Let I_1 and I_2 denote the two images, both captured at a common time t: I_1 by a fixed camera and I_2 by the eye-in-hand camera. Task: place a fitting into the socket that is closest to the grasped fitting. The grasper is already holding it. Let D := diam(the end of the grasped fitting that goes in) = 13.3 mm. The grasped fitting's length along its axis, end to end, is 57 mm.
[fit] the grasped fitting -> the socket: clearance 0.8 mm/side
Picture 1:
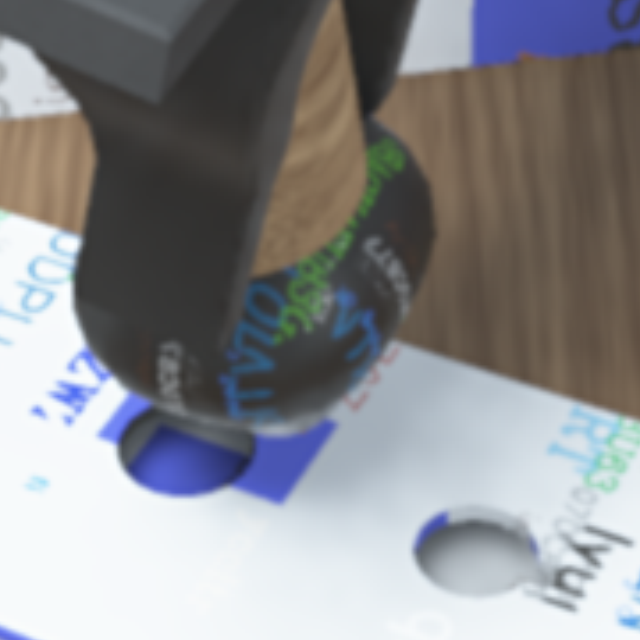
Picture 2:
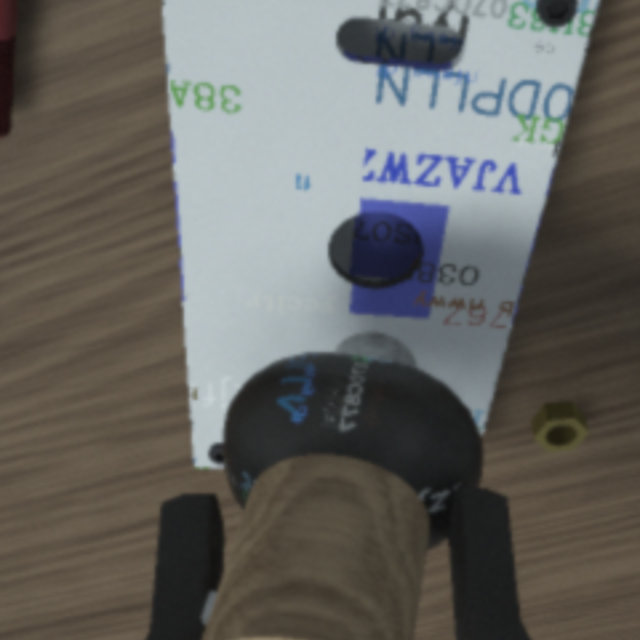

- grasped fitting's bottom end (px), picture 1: (282, 385)
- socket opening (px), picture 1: (186, 446)
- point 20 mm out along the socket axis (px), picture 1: (175, 304)
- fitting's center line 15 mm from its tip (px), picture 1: (261, 289)
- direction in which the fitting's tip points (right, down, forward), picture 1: [0.16, 0.68, 0.72]
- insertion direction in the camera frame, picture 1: [0.05, 0.78, 0.63]
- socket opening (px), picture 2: (375, 251)
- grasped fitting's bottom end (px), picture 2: (375, 364)
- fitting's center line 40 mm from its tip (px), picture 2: (325, 575)
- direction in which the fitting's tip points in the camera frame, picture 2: [0.11, -0.70, 0.71]
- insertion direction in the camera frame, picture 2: [-0.05, -0.74, 0.67]
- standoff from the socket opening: 13.0 mm
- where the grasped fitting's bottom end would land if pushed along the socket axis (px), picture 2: (373, 308)
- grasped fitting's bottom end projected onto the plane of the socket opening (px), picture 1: (286, 476)

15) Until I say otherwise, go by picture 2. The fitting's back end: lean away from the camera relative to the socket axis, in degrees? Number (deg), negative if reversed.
-3

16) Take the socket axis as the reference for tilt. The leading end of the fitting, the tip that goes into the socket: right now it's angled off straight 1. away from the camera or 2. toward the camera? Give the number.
1

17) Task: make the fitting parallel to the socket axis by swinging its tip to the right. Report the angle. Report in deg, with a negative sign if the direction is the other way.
-10

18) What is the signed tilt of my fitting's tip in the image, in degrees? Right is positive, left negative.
10°

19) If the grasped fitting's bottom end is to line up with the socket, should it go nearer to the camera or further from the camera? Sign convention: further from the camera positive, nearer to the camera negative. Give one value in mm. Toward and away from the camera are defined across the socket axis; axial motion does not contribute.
-11.4

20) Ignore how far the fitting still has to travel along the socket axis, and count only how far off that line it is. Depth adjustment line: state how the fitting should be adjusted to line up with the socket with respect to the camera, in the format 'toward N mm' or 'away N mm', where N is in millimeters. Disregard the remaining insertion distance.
toward 11.4 mm
